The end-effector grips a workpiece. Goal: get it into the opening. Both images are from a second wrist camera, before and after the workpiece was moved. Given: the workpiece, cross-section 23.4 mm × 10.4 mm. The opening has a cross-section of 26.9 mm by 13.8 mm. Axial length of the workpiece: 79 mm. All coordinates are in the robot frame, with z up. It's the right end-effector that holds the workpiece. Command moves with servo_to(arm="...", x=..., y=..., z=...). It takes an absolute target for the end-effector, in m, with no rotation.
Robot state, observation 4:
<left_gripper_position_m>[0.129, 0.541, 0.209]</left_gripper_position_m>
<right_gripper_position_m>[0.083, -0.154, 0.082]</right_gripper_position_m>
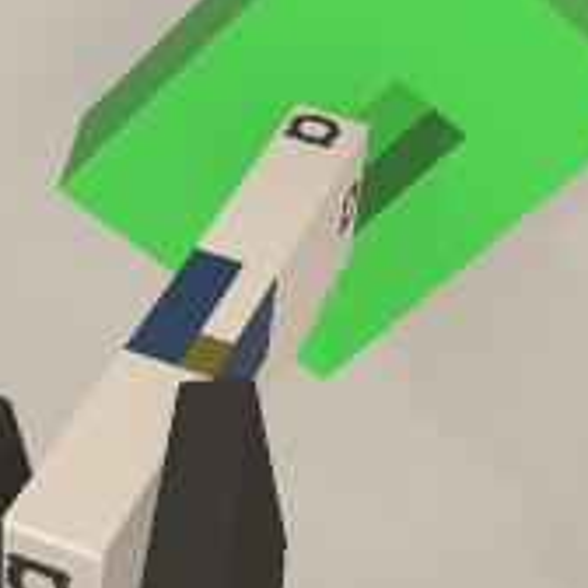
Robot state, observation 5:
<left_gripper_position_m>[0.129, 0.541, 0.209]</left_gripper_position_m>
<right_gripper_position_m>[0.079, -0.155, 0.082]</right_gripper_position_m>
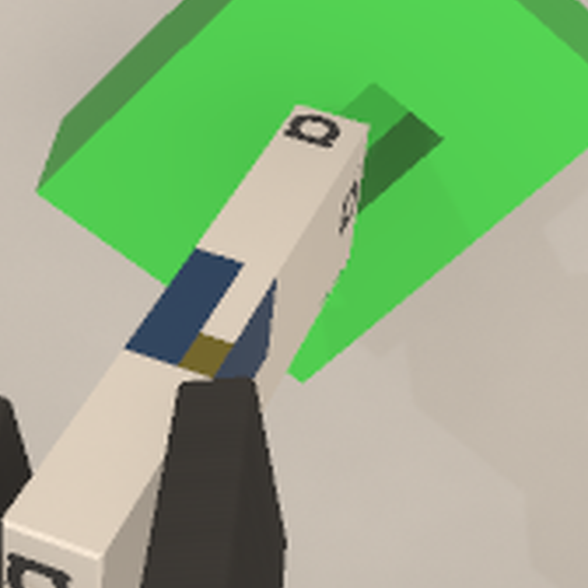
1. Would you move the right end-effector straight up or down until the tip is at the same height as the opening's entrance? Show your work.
Now at [0.079, -0.155, 0.082]
Move by [0.000, 0.000, -0.007]
x: 0.079 + 0.000 = 0.079
y: -0.155 + 0.000 = -0.155
z: 0.082 - 0.007 = 0.075
=> servo_to(arm="right", x=0.079, y=-0.155, z=0.075)

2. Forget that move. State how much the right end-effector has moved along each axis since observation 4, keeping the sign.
[-0.004, -0.001, 0.000]
